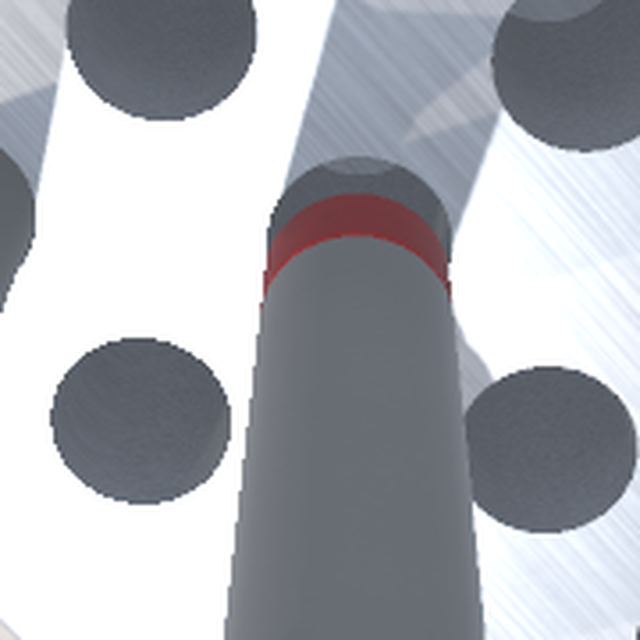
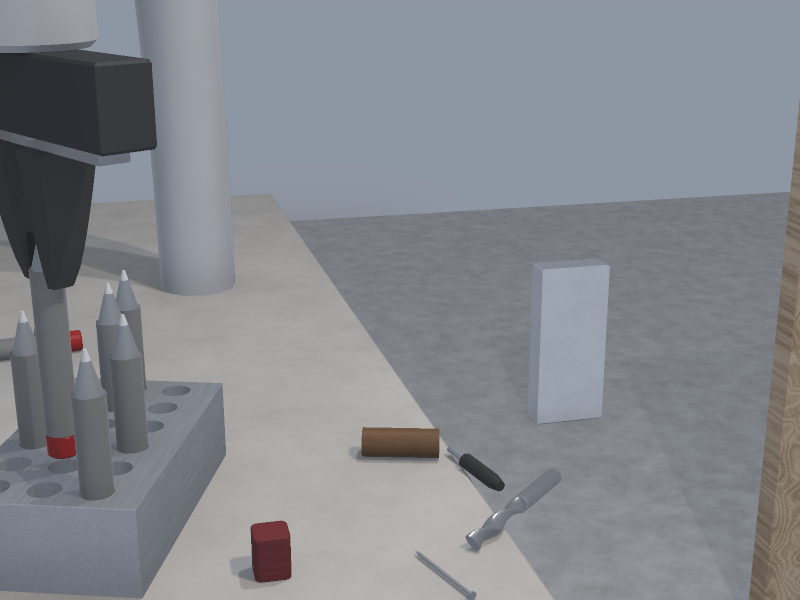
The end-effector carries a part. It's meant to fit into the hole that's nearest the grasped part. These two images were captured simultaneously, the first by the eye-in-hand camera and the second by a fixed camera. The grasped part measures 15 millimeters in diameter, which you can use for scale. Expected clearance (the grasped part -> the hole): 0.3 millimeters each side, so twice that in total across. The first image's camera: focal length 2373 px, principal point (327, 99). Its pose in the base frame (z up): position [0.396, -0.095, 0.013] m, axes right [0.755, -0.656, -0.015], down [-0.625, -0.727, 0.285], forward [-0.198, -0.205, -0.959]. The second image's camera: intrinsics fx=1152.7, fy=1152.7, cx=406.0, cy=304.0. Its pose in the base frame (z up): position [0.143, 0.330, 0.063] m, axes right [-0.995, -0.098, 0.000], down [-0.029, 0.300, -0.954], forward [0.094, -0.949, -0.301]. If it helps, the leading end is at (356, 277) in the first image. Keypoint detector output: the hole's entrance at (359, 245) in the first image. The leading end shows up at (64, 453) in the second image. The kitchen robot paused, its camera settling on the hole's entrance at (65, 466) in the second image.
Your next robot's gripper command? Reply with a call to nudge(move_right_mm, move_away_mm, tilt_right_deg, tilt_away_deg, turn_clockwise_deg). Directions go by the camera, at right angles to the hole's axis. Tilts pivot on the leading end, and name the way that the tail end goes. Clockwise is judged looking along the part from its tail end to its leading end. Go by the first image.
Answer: nudge(0.2, -0.2, 0, 0, 0)
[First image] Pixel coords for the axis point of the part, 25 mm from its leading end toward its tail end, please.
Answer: (356, 403)
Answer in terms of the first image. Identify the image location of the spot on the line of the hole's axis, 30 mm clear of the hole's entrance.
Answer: (357, 390)
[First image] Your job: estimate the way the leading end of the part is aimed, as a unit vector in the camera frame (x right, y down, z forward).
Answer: [0.01, -0.28, 0.96]
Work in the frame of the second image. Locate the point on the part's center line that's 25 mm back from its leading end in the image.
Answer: (59, 403)
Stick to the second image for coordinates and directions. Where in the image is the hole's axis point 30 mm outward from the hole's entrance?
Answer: (59, 407)
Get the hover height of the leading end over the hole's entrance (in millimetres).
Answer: 6.8
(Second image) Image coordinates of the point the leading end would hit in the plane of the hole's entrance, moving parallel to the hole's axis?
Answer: (65, 466)
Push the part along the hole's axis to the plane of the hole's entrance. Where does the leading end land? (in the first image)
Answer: (357, 248)
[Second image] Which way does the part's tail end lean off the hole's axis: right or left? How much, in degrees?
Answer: 0°
